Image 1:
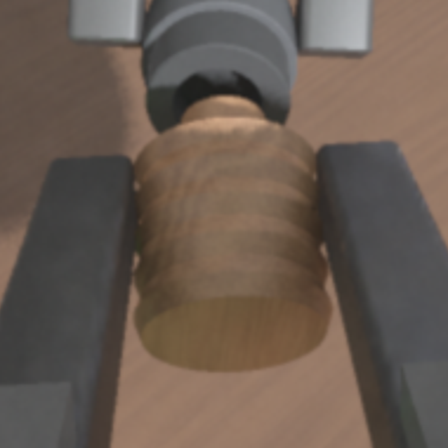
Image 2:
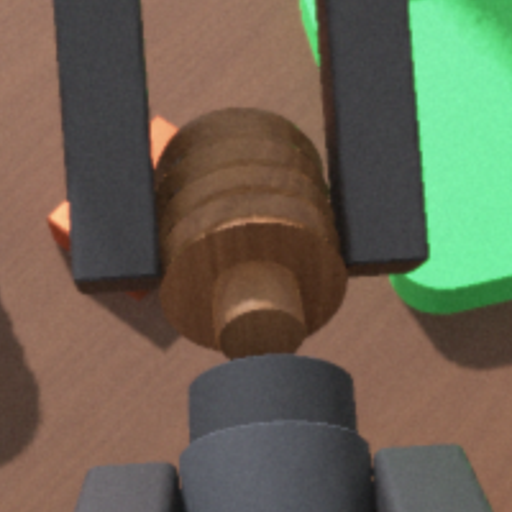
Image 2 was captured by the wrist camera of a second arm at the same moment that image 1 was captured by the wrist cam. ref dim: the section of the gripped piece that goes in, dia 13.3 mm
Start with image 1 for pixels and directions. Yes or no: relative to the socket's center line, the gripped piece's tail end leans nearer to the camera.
No
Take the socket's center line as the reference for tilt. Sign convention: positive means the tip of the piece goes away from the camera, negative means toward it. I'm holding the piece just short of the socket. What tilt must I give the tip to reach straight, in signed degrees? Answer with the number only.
17
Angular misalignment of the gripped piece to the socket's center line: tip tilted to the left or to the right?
Left
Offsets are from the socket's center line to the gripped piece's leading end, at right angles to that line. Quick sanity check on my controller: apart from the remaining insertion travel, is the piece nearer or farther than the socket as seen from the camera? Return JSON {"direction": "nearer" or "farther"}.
{"direction": "nearer"}
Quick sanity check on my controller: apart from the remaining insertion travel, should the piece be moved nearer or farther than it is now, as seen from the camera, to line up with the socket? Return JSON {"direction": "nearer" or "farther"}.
{"direction": "farther"}
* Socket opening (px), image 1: (217,105)
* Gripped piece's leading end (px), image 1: (223,119)
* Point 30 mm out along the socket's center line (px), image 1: (214,233)
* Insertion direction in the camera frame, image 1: [0.00, -0.60, 0.80]
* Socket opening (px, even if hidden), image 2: (270,387)
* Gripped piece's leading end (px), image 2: (261,338)
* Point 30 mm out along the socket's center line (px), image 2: (259,207)
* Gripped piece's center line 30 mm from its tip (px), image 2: (240,199)
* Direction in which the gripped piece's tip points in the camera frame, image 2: [0.13, 0.78, -0.61]
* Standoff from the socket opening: 6.8 mm
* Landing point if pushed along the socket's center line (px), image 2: (264,381)
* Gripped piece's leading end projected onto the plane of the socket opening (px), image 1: (223,94)
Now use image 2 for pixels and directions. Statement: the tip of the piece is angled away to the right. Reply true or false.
true
